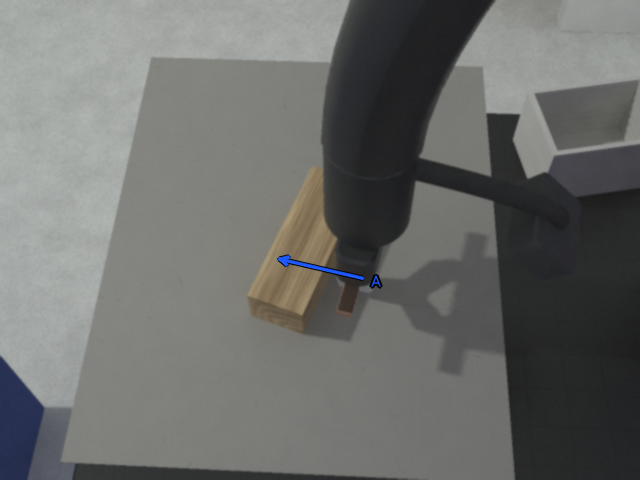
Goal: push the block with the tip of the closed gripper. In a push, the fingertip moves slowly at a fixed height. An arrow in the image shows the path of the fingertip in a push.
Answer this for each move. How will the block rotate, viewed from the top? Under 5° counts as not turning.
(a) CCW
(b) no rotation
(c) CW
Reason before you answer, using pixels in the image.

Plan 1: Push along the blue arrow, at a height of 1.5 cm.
Center of mass: [308, 247]
Path: [362, 278] to [279, 259]
Looking along the push, its line passes 1.6 cm left of the center of mass.
Pushing on the left turns it clockwise.
Answer: c
